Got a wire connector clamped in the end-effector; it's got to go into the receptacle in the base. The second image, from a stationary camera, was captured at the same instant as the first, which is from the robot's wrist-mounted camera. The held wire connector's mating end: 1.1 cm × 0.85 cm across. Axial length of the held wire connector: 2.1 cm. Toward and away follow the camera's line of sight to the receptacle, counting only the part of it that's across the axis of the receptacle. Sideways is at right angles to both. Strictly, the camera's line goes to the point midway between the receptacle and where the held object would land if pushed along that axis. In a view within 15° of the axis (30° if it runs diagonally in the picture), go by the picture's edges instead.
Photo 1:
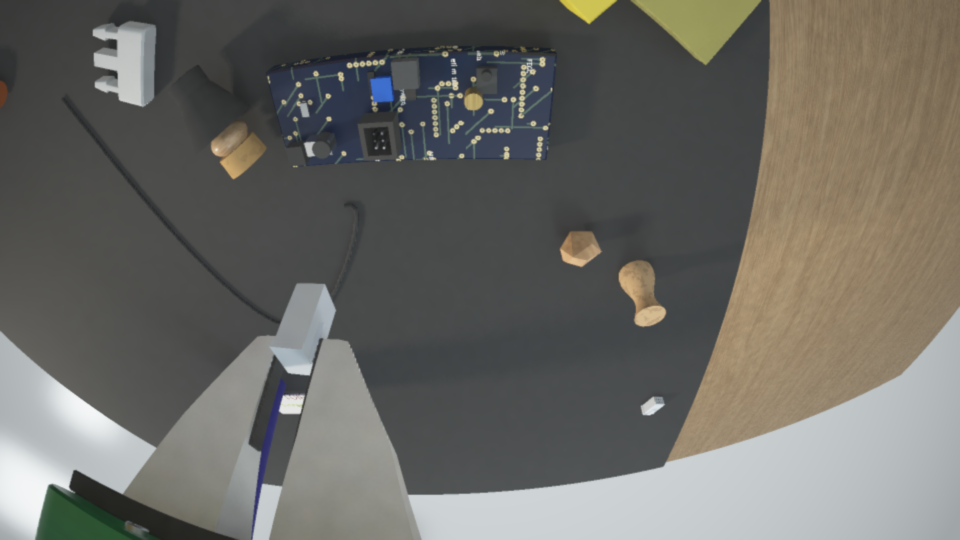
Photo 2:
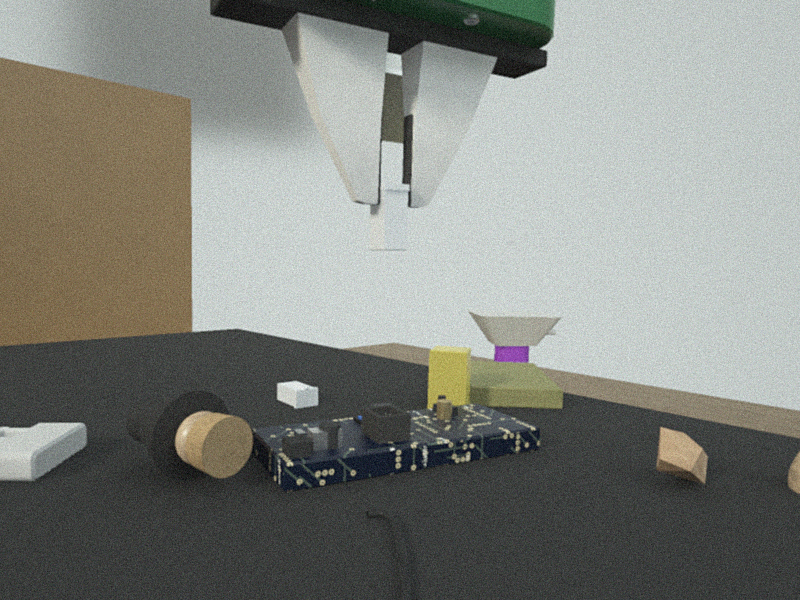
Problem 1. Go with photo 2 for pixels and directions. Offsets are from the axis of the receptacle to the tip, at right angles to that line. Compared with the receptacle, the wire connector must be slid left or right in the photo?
Right
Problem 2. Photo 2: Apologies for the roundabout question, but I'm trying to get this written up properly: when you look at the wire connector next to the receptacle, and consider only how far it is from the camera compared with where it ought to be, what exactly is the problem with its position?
It's too close to the camera
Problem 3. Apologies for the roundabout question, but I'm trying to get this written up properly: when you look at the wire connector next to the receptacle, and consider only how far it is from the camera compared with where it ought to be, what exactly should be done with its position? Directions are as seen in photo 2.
Move it farther from the camera
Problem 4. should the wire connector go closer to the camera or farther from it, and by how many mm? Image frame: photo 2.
farther from the camera, 17.4 mm
